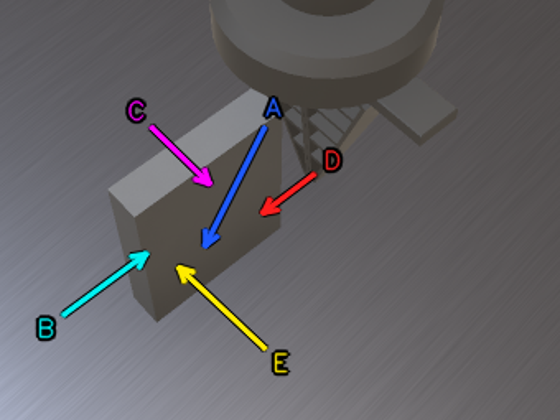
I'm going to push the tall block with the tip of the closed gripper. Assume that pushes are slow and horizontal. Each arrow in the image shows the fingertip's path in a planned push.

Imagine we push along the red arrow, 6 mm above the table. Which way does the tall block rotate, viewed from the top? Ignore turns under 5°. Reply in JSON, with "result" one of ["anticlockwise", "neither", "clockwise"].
{"result": "neither"}
